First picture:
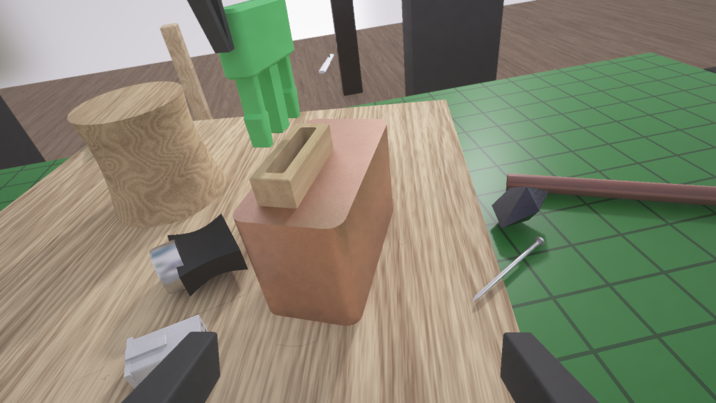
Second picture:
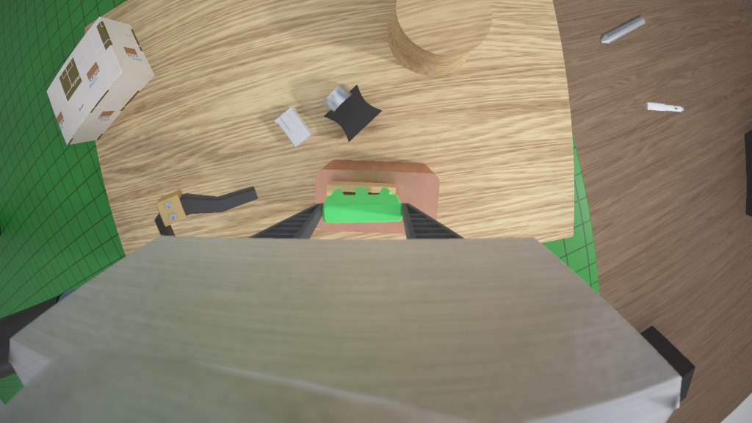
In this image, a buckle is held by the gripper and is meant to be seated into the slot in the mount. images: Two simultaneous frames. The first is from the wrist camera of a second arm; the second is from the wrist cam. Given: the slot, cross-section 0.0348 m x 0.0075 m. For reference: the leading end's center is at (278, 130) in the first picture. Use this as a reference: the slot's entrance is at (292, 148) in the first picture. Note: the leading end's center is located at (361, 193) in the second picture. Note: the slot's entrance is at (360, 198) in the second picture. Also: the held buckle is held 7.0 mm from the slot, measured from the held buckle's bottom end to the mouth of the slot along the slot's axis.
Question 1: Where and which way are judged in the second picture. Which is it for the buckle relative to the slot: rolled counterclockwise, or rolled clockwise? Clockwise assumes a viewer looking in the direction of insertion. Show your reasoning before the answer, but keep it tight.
Across its leading end, its midline runs from (335, 193) to (387, 192)
Matched to the slot, that would run from (335, 192) to (387, 193)
So it's rolled about 2° counterclockwise
=> Counterclockwise
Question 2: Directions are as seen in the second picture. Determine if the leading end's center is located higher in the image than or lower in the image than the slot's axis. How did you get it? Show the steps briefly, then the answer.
Leading end at (361, 193), slot at (360, 198)
Gap along the axis ≈ 7.0 mm
Pushed straight in, it lands at (362, 190)
Its miss has a component of 7.2 px toward the top of the picture
Scale that way ≈ 1.58 px/mm
Offset = 7.2 / 1.58 = 4.6 mm
=> Higher
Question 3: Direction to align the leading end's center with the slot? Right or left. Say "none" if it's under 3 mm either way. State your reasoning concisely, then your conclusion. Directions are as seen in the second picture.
Leading end at (361, 193), slot at (360, 198)
Gap along the axis ≈ 7.0 mm
Pushed straight in, it lands at (362, 190)
Its miss has a component of 1.7 px right
Scale that way ≈ 1.62 px/mm
Offset = 1.7 / 1.62 = 1.0 mm
=> none
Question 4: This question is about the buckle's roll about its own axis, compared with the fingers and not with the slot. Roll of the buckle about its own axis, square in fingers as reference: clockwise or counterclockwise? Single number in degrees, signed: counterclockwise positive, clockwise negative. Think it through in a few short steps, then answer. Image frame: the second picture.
Across its leading end, its midline runs from (335, 193) to (387, 192)
Square in the fingers, that would run from (335, 193) to (387, 192)
So it's rolled about 0°
=> 0
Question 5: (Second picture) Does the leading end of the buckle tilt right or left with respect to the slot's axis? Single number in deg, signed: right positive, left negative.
-4
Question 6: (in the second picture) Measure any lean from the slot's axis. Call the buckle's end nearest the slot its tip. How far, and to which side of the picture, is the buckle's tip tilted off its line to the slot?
4° to the left
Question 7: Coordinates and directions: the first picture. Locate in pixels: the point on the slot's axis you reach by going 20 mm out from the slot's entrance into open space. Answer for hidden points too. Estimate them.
(280, 97)
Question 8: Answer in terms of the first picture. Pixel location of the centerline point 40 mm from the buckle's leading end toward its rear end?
(252, 11)
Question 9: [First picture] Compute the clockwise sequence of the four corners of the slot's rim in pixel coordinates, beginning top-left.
(300, 127), (317, 127), (283, 173), (263, 172)
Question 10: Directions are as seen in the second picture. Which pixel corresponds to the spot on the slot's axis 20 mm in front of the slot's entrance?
(358, 206)
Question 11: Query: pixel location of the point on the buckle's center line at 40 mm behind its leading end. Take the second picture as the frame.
(362, 211)
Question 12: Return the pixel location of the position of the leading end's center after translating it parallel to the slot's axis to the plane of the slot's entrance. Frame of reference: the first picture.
(282, 146)
